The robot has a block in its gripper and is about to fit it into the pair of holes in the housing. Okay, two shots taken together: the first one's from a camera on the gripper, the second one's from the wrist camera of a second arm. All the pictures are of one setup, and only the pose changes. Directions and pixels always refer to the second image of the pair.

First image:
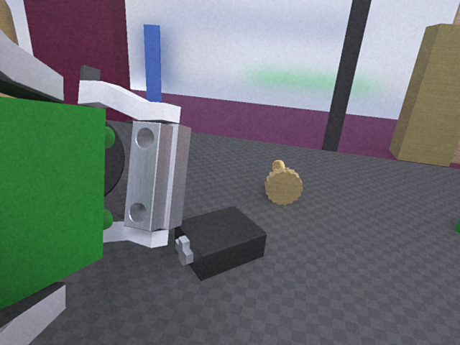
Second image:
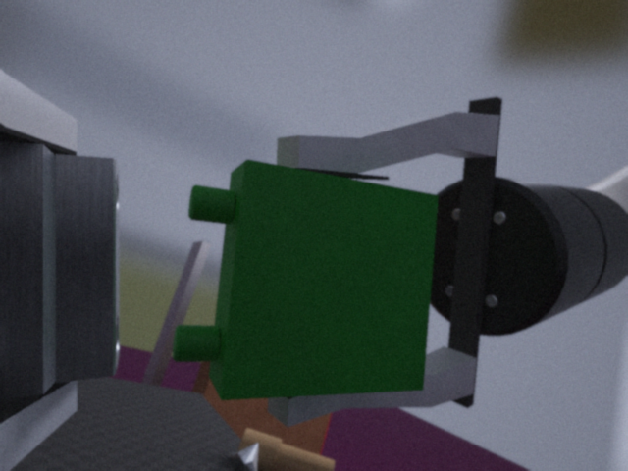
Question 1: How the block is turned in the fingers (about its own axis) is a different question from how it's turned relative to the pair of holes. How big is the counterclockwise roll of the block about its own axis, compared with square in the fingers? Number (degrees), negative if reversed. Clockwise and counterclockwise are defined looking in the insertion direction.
-8
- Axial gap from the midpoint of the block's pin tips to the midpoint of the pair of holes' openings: 14 mm

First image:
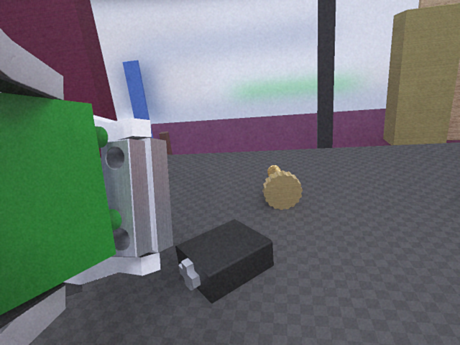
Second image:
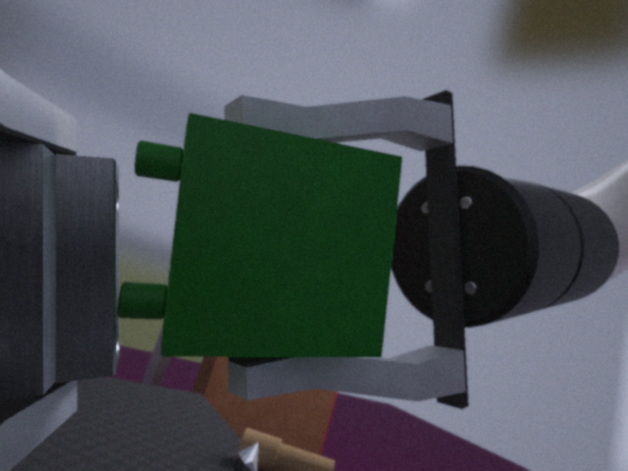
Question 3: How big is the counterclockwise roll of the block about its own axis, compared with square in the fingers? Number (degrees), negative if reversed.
5
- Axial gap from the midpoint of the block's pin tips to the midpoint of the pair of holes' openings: 2 mm

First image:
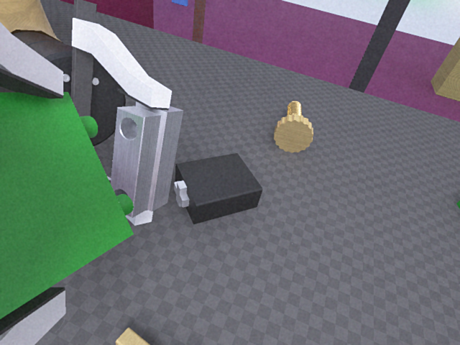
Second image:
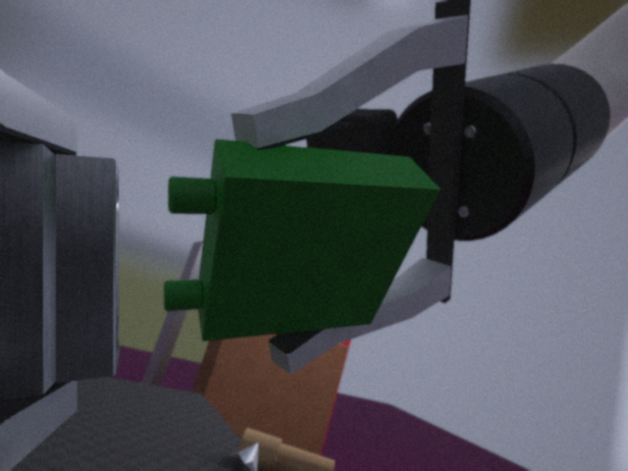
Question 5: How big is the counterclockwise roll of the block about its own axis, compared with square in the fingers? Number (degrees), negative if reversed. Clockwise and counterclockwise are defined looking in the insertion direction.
18
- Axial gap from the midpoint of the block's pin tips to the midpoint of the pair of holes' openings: 11 mm

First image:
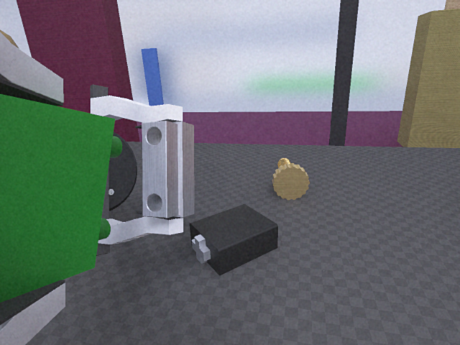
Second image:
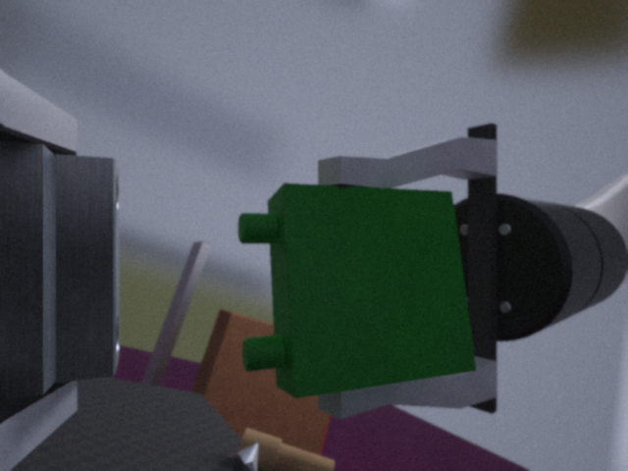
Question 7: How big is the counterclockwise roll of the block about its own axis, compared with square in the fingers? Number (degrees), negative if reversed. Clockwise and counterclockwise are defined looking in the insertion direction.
-11
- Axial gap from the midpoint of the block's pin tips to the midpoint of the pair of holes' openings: 29 mm

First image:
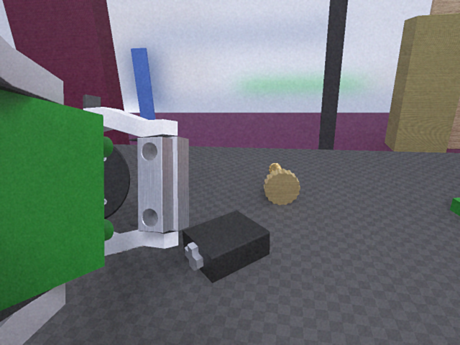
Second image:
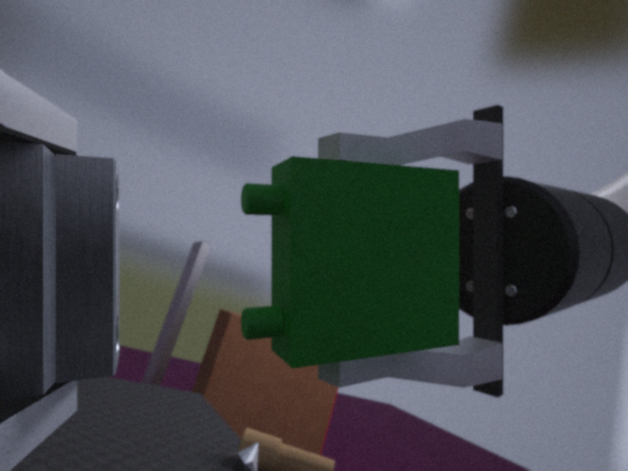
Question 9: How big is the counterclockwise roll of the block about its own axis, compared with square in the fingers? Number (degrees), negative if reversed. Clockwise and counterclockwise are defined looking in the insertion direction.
0
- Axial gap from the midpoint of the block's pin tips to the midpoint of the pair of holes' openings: 30 mm

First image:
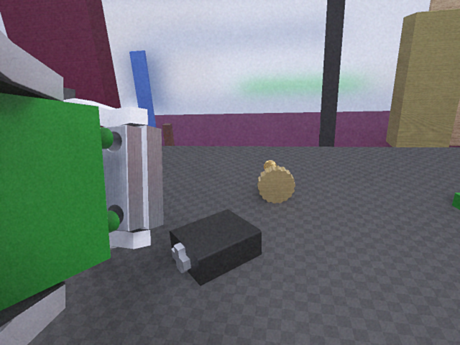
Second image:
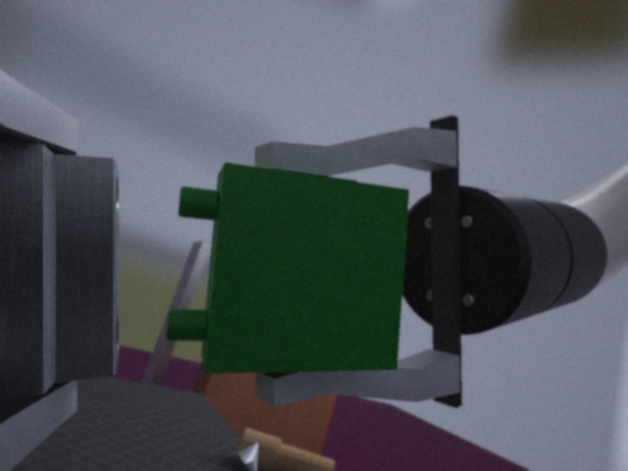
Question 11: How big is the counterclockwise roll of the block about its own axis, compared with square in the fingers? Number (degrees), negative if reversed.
0
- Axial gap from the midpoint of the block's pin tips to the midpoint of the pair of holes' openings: 13 mm
